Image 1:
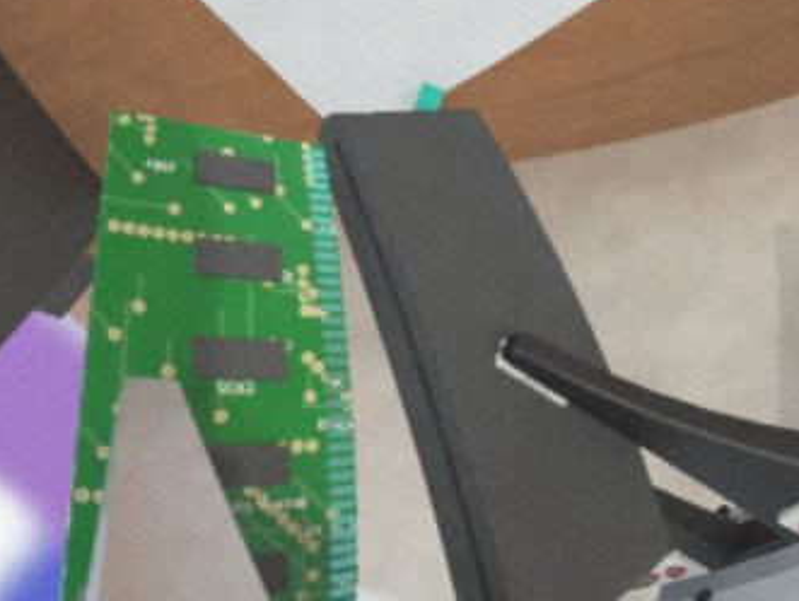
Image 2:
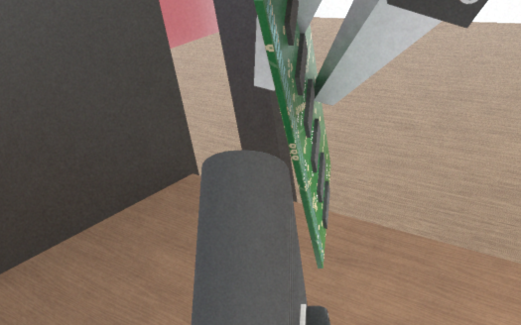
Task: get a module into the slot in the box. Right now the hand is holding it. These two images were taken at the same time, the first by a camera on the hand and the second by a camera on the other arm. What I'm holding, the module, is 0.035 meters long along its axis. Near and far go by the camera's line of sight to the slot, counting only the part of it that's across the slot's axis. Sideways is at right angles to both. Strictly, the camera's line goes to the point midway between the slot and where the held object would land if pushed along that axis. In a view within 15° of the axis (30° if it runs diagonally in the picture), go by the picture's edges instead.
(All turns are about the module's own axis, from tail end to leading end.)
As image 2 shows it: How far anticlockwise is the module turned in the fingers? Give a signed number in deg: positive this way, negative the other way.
26
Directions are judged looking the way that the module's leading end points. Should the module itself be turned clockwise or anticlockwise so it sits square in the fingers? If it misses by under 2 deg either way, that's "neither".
Anticlockwise
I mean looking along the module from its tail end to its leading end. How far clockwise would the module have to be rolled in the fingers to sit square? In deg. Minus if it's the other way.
-26
